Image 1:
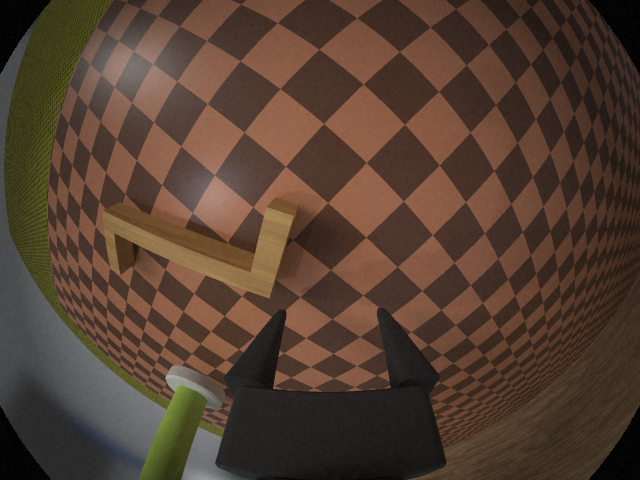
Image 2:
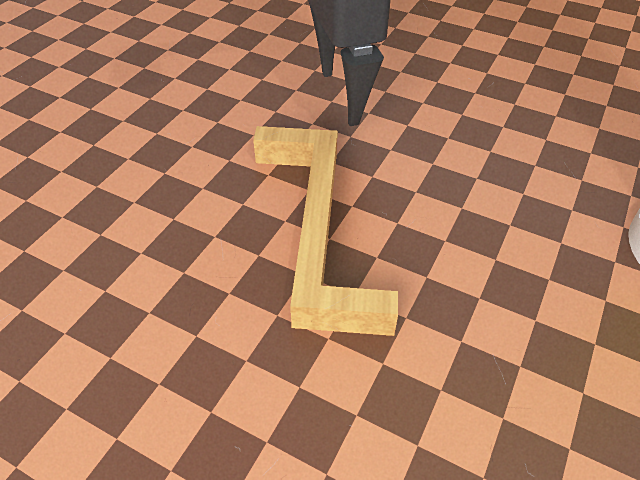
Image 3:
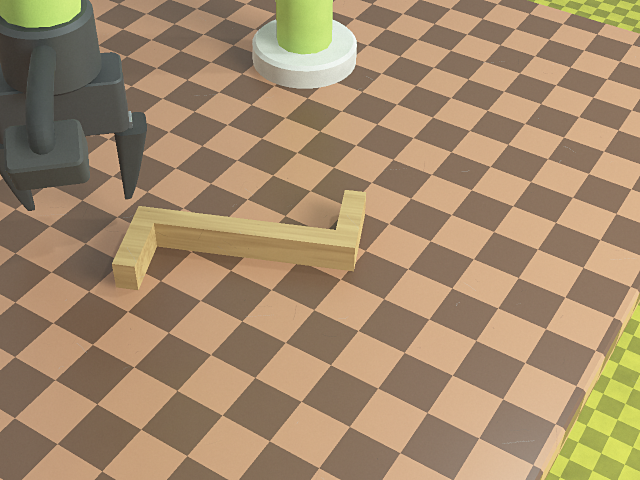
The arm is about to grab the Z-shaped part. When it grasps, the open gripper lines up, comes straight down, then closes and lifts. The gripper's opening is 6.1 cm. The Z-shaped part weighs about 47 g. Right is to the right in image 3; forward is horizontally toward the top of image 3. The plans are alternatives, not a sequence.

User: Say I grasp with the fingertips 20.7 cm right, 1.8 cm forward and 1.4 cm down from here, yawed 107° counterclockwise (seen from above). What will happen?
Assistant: The fingers miss it, and close on air.

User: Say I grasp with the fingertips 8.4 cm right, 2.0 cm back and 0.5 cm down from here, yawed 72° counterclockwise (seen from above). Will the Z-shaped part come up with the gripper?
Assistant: Yes

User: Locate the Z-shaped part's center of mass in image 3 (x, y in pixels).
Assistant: (245, 238)

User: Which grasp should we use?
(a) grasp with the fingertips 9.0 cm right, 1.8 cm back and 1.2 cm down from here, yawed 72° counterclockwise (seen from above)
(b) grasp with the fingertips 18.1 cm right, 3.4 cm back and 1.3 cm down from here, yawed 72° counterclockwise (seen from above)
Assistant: (a)

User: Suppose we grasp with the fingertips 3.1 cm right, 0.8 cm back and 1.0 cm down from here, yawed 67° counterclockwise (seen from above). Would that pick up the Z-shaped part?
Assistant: No

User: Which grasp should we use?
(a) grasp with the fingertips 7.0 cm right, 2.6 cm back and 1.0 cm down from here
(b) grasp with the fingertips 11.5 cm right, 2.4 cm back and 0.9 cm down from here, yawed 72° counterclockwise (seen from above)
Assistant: (b)

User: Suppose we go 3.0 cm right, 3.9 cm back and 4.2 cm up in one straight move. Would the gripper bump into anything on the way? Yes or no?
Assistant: No

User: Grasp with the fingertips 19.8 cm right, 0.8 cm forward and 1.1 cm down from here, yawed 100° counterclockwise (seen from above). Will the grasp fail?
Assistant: Yes

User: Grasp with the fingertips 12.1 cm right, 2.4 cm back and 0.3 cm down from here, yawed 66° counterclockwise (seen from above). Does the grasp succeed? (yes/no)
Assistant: yes

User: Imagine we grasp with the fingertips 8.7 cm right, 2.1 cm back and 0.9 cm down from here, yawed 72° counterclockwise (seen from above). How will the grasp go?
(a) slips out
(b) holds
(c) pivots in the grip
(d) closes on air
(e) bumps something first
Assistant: b

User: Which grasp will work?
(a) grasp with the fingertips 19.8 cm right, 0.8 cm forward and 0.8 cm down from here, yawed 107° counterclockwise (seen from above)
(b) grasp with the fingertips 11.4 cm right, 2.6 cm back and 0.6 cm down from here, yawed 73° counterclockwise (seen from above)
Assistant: (b)
